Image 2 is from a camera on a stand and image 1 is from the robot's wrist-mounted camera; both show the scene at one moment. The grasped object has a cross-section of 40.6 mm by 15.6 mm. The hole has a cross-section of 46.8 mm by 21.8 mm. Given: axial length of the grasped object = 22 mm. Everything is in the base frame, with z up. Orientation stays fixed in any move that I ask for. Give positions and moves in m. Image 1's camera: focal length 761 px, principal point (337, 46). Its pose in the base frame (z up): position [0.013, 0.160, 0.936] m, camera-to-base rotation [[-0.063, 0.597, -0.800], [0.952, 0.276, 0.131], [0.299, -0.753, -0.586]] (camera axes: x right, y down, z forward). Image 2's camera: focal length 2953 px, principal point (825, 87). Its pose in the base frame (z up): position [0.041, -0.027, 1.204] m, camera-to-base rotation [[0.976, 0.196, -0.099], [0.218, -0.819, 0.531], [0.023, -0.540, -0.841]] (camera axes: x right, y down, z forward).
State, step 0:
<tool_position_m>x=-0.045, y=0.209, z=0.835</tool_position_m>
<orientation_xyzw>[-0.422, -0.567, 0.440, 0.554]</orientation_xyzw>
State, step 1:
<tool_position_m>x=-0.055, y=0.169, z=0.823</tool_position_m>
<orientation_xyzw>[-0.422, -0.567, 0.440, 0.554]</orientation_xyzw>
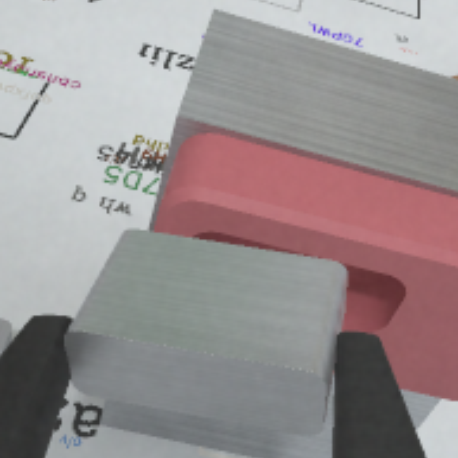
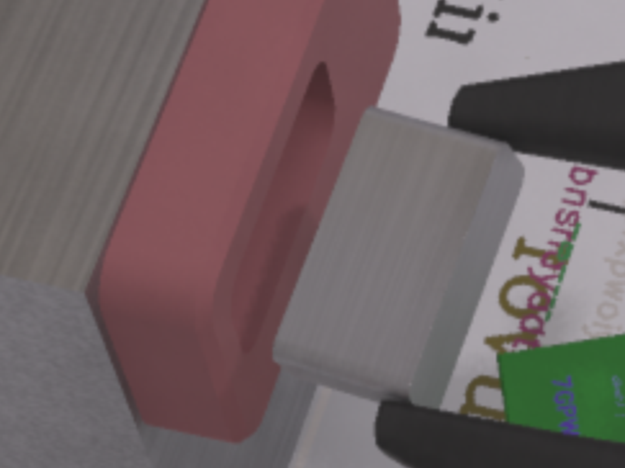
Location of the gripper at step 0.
x=-0.045, y=0.209, z=0.835
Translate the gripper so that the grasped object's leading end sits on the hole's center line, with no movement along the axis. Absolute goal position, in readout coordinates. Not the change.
x=-0.055, y=0.183, z=0.804
